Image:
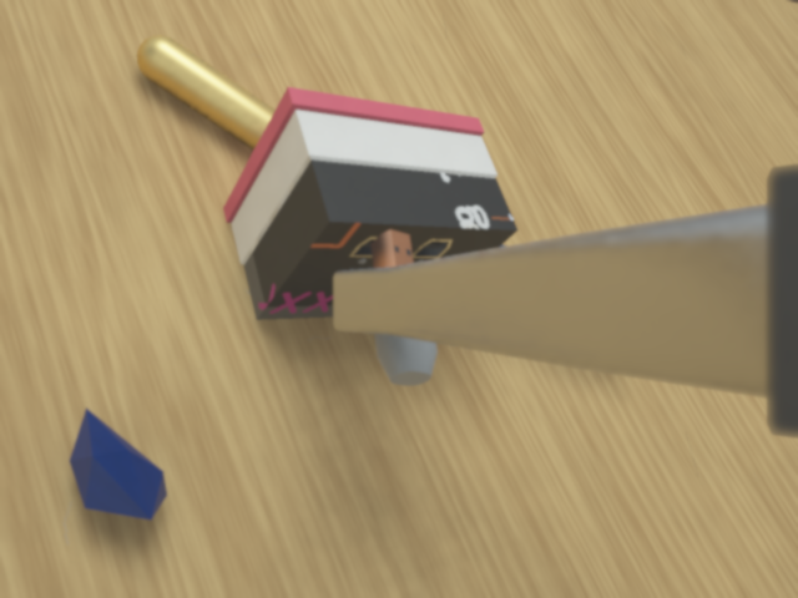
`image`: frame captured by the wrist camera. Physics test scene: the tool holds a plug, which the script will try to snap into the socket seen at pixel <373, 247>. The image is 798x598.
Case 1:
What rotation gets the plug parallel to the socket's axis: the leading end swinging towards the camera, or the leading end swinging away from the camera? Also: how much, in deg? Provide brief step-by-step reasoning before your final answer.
If it were straight, the plug would be seen about 62° from end-on
It's seen about 57° from end-on
Its tail end leans 62 - 57 = 5° towards the camera, so its leading end points away from the camera
Answer: towards, 5 degrees
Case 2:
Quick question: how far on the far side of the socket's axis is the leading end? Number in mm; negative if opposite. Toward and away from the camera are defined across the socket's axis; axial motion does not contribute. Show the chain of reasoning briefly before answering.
Leading end at [391, 238], socket at [373, 247]
Gap along the axis ≈ 4.4 mm
Pushed straight in, it lands at [386, 224]
Its miss has a component of 17.8 px towards the camera
Scale that way ≈ 1.81 px/mm
Offset = 17.8 / 1.81 = 9.8 mm
Answer: -9.8
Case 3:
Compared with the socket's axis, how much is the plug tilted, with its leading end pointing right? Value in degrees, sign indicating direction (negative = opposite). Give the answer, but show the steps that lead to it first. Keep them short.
Leading end at [391, 238]
30 mm back along its center line: [406, 346]
If it were straight, that would be at [427, 346]
The difference has a component of 20.7 px left
At about 4.28 px/mm, that's 20.7 / 4.28 = 4.8 mm
Its tail end leans asin(4.8 / 30) = 9° that way, so its leading end points right
Answer: 9
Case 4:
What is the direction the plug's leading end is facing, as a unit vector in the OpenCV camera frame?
[-0.11, -0.88, 0.47]
